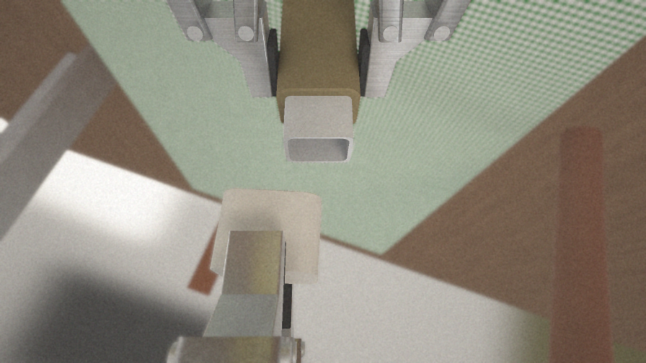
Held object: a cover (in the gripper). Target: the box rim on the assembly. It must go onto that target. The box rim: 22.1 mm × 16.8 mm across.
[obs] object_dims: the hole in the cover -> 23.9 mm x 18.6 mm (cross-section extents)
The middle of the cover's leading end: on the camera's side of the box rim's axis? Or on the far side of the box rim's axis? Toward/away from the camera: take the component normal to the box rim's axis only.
camera's side
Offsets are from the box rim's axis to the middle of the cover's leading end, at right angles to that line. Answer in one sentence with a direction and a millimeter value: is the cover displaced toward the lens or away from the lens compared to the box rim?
It is displaced 1 mm toward the lens.
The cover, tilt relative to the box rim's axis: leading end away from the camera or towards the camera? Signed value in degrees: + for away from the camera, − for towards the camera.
-1
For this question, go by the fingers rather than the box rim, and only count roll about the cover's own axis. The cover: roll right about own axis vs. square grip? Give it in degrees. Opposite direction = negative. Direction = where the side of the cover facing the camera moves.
0
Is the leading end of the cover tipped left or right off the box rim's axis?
right
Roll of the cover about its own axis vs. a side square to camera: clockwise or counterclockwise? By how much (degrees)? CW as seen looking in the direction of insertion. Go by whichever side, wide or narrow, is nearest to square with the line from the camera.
counterclockwise, 9 deg
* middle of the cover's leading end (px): [275, 203]
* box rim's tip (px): [318, 150]
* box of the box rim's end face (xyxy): [282, 137, 354, 162]
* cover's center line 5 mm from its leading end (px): [273, 219]
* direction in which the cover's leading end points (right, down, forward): [0.06, -0.91, 0.41]
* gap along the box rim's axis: 19 mm
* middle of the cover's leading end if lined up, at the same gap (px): [318, 206]
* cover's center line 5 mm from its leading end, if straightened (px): [274, 219]
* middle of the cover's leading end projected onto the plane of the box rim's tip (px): [278, 147]
